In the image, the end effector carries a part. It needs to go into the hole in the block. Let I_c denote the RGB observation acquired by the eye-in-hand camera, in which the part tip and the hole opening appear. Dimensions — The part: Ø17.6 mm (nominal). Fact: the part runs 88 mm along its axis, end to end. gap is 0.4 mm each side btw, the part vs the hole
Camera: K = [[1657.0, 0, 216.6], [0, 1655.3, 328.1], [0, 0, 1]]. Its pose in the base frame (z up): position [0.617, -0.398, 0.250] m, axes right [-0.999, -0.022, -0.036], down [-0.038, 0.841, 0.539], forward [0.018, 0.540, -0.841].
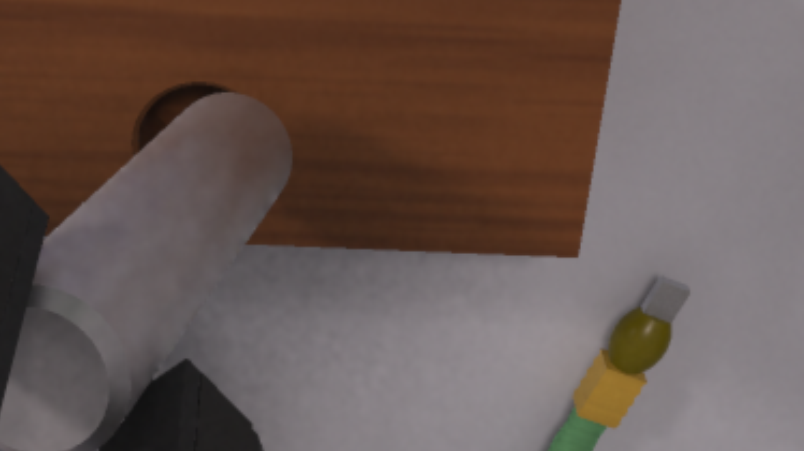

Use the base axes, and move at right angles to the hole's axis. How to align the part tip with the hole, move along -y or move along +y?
+y

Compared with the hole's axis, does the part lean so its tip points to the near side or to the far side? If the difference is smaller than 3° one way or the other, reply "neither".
Far side

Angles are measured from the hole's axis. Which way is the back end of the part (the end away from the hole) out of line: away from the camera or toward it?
Toward it

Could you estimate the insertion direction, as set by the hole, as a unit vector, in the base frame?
[0.00, 0.00, -1.00]

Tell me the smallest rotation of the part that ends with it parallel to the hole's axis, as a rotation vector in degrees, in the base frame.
[-12, -11, 0]

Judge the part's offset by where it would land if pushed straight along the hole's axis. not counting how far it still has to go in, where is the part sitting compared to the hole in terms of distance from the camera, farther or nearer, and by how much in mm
nearer, 4.0 mm

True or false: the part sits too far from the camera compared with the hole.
False

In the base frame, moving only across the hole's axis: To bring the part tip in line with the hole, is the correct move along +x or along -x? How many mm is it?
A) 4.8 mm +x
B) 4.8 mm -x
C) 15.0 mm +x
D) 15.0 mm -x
A

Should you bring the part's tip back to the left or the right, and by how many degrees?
The left, 11°

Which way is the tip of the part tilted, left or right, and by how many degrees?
Right, 11 degrees

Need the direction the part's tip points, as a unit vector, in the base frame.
[-0.18, 0.21, -0.96]

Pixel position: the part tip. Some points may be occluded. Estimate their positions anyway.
(232, 152)

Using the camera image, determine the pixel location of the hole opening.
(200, 145)

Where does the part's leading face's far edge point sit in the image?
(226, 201)

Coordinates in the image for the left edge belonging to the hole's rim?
(137, 140)

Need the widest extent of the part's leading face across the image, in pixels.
103

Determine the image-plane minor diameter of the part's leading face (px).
97

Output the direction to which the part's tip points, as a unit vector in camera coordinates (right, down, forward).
[0.21, -0.33, 0.92]

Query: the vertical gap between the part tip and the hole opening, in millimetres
9.4

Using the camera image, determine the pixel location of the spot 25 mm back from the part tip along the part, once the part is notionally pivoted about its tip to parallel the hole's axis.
(226, 240)

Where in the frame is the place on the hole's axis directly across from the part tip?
(197, 175)

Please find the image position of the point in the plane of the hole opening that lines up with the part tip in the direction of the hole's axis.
(234, 123)
